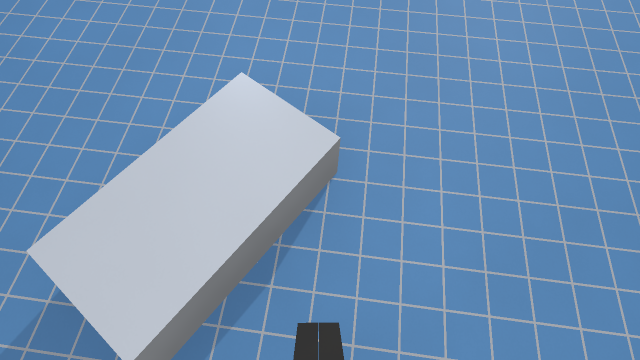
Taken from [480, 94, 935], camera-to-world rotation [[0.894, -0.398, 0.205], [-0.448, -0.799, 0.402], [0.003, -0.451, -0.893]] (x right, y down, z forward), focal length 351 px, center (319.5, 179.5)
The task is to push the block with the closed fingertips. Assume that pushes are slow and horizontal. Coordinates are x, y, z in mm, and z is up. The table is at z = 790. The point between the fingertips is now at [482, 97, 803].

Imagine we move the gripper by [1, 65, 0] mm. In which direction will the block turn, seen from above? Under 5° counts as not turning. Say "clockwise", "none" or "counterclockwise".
counterclockwise

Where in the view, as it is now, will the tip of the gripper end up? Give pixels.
[250, 189]

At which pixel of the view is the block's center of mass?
[207, 205]

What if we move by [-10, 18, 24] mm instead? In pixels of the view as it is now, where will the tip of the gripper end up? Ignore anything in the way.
[261, 300]

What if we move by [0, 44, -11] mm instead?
[271, 242]
